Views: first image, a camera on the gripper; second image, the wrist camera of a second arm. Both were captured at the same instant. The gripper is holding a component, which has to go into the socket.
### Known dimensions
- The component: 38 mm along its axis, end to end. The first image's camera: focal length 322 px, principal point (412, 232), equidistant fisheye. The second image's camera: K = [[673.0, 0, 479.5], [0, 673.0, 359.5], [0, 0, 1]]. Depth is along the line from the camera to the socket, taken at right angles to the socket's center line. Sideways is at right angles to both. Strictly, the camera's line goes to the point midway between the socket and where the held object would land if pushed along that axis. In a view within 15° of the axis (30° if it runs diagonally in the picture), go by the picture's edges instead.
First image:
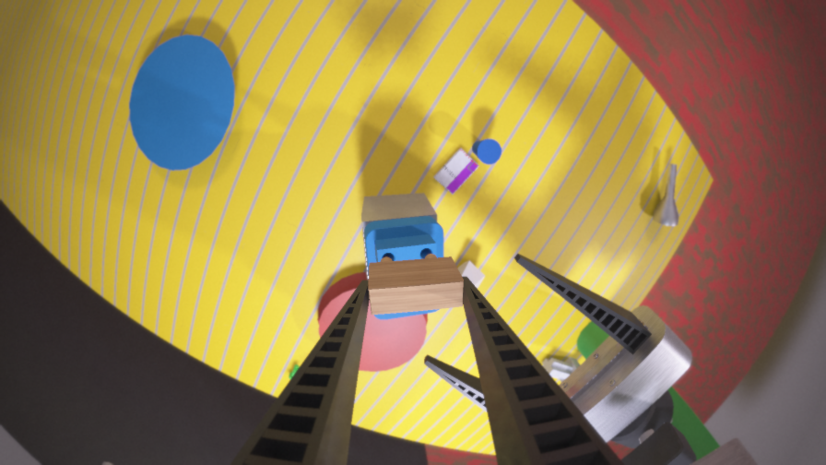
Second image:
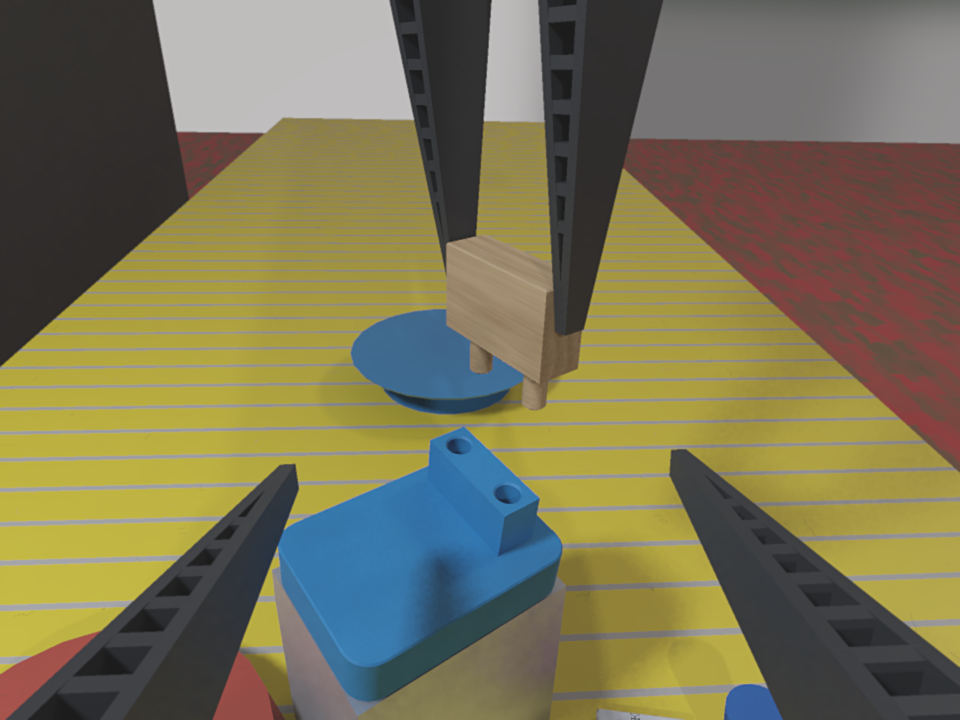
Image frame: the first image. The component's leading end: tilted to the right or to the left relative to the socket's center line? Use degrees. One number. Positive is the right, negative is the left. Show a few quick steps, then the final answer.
Leading end at (408, 260)
30 mm back along its center line: (415, 288)
If it were straight, that would be at (422, 287)
The difference has a component of 6.9 px to the left
At about 2.21 px/mm, that's 6.9 / 2.21 = 3.1 mm
Its back end leans asin(3.1 / 30) = 6° that way, so its leading end points to the right
Final answer: 6
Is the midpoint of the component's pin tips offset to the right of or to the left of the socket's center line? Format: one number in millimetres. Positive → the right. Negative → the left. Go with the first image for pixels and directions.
-0.6
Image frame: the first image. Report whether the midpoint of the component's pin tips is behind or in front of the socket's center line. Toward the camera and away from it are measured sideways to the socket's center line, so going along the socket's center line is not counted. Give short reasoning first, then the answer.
The first image: leading end at (408, 260), socket at (407, 256)
The second image: leading end at (506, 386), socket at (482, 468)
Let g be the gap along the axis, d the offset away from the first image's camera, and s the offset to the right in the first image
s ≈ -0.6 mm
In the first image it looks 2.4 mm out along the axis: 0.45 g + 0.89 d = 2.4
In the second image it looks 23.8 mm out along the axis: 0.74 g - 0.61 d - 0.3 s = 23.8
Solving: g = 24.1 mm, d = -9.5 mm
Final answer: in front
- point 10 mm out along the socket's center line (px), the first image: (411, 263)
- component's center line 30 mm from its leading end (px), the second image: (511, 289)
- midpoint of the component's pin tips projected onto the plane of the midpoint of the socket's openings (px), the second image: (497, 450)
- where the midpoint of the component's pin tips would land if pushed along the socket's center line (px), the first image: (400, 244)
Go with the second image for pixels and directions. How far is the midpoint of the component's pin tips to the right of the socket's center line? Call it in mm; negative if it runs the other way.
3.5
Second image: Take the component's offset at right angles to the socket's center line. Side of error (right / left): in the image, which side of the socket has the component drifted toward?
Right
